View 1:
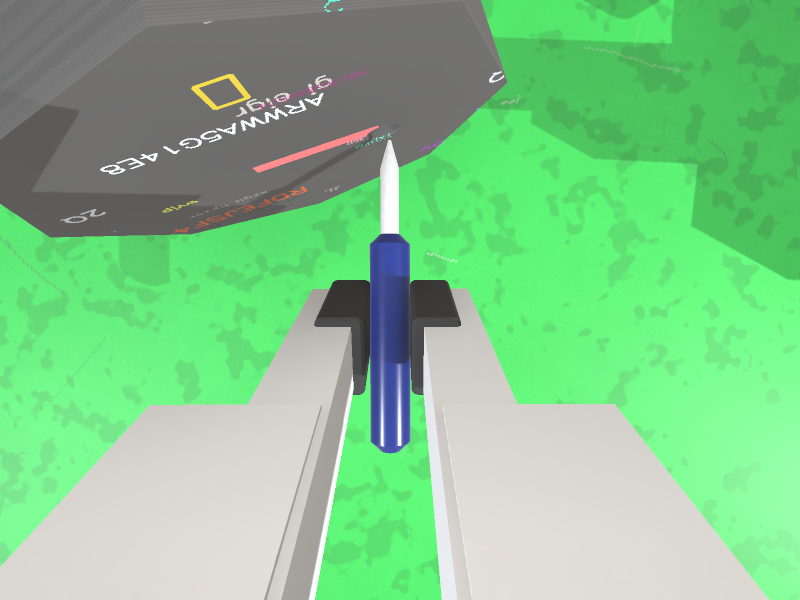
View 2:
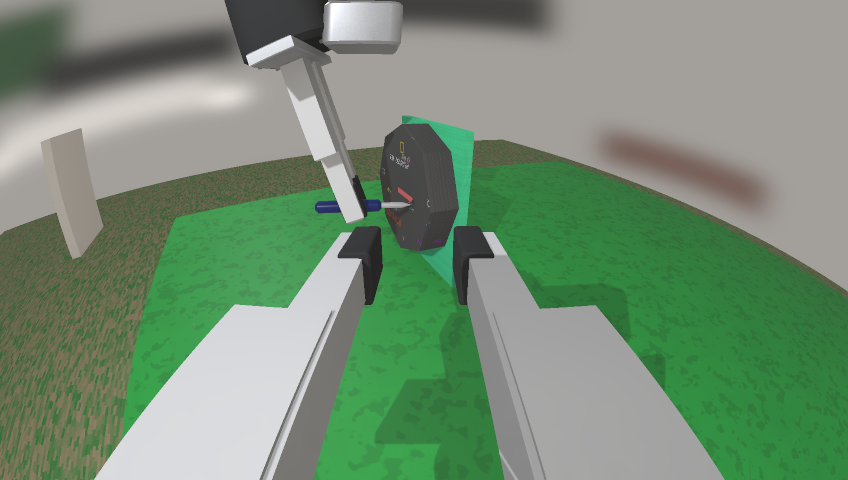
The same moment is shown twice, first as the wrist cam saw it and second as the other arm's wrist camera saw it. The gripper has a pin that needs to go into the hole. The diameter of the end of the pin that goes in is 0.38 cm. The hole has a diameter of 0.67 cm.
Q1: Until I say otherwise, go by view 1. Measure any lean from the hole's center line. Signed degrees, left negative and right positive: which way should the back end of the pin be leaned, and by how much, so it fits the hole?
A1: +18°

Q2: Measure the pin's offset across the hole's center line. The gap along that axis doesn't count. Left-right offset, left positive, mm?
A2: -1 mm
